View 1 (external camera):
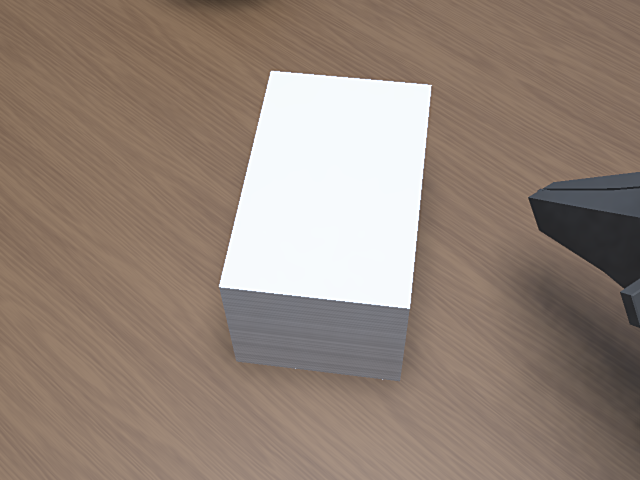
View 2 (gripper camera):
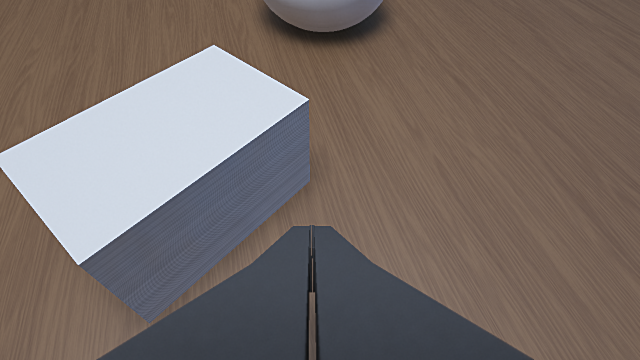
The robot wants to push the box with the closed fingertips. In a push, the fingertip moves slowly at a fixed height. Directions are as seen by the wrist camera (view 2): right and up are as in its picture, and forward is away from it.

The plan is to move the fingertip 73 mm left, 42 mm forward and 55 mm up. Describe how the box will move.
It slides, and turns counterclockwise by about 10° (seen from above).
